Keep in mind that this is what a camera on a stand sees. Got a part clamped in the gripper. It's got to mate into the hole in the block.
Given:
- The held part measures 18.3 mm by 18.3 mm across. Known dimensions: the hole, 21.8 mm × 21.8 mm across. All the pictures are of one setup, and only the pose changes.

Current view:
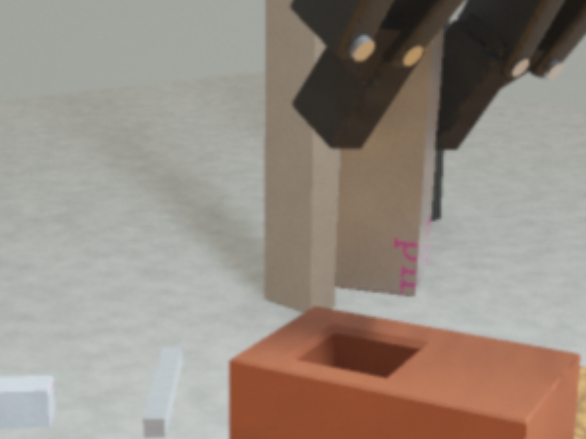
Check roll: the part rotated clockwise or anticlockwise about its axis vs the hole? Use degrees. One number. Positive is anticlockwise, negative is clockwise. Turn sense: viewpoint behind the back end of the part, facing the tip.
+13
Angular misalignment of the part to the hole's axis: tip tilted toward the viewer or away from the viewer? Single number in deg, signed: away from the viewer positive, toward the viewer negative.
+5
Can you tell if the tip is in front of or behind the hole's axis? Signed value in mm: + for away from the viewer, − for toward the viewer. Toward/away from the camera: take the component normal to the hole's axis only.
+11.7

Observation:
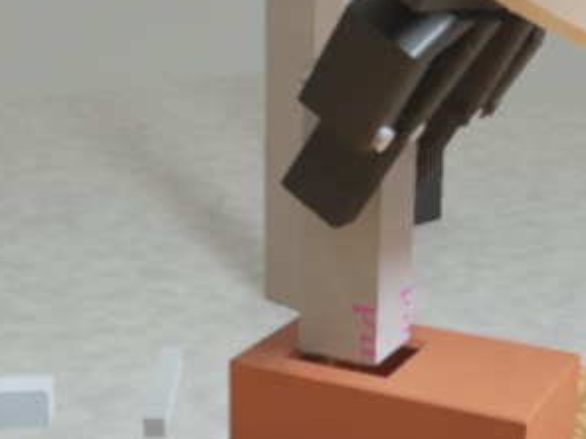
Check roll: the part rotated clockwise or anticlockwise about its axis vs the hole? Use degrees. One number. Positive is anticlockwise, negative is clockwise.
0
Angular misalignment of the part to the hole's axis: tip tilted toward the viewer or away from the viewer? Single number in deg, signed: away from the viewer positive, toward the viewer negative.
0
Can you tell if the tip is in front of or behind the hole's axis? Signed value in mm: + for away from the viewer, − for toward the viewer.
-1.0

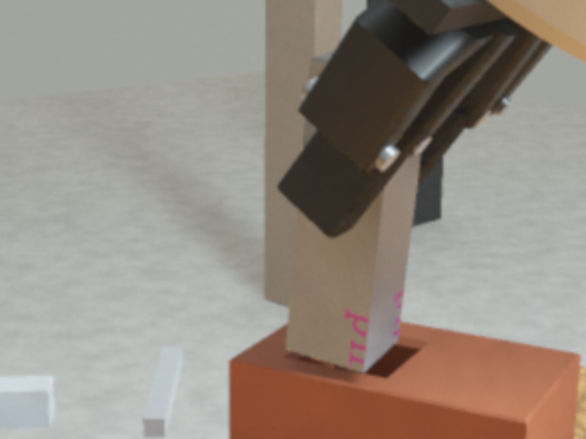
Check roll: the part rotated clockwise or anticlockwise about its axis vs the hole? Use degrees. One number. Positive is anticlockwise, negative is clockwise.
0
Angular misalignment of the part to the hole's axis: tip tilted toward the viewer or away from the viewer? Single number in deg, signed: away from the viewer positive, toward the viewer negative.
+6
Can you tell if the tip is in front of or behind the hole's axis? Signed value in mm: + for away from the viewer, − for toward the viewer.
-6.9

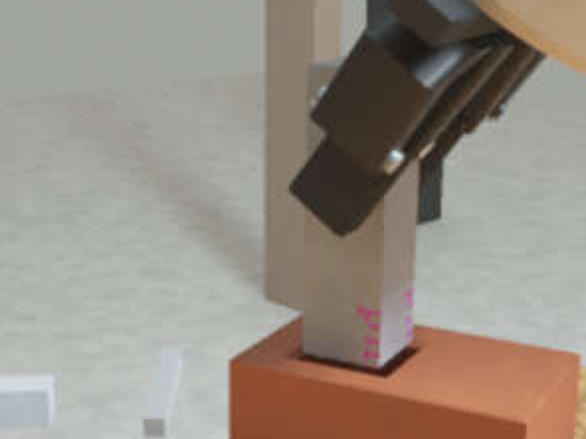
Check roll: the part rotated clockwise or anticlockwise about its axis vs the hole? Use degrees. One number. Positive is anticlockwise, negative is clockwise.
0
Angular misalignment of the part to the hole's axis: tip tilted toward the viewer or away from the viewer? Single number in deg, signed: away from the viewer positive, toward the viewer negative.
0
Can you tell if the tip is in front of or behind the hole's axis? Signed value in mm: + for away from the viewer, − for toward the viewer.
0.0
